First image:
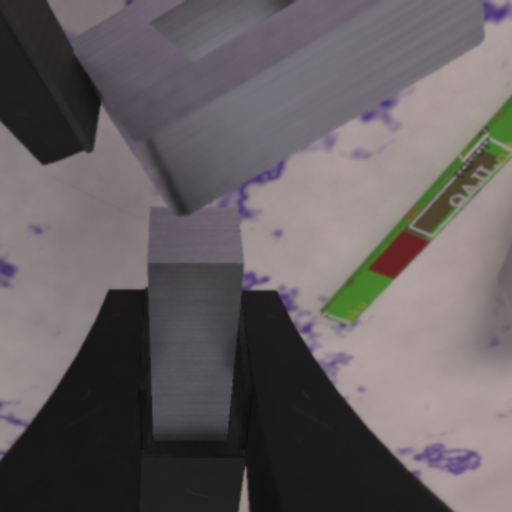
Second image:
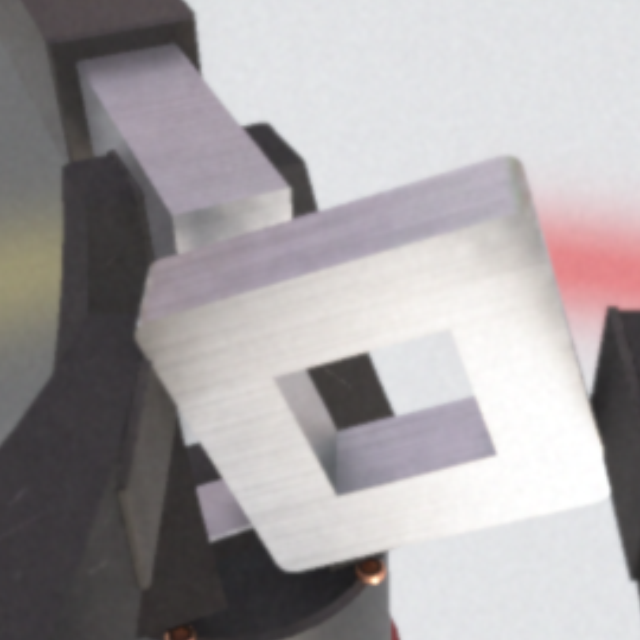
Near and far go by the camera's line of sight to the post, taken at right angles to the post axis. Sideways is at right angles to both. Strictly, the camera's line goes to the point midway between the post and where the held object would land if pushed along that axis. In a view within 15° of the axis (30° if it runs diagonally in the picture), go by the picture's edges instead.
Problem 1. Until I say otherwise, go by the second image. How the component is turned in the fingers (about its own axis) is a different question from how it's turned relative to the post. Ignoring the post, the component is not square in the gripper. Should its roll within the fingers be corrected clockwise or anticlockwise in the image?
Clockwise
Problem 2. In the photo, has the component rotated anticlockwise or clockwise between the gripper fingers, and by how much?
It has rotated 19° anticlockwise between the fingers.
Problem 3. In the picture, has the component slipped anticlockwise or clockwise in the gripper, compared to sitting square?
anticlockwise
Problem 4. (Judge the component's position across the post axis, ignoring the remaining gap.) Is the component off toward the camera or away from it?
away
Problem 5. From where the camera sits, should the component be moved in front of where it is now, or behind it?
in front
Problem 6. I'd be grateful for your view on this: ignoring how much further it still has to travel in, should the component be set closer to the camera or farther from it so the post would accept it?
closer
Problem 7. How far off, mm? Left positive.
-7.8 mm
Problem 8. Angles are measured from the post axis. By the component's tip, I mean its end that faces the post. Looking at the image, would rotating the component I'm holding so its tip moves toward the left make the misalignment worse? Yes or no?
No
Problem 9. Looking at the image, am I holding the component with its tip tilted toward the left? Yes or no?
No
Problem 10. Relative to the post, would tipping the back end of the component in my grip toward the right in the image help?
Yes
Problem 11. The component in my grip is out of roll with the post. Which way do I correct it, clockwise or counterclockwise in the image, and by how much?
Clockwise, by 19°.
